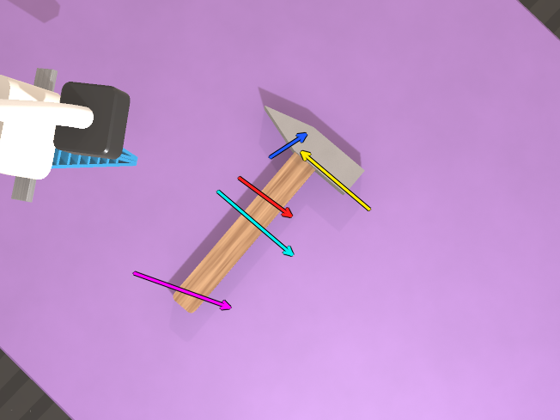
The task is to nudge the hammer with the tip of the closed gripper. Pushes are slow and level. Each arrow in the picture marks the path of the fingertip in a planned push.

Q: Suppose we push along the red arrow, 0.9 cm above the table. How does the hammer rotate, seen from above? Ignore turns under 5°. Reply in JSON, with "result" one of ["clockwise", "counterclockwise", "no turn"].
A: {"result": "counterclockwise"}
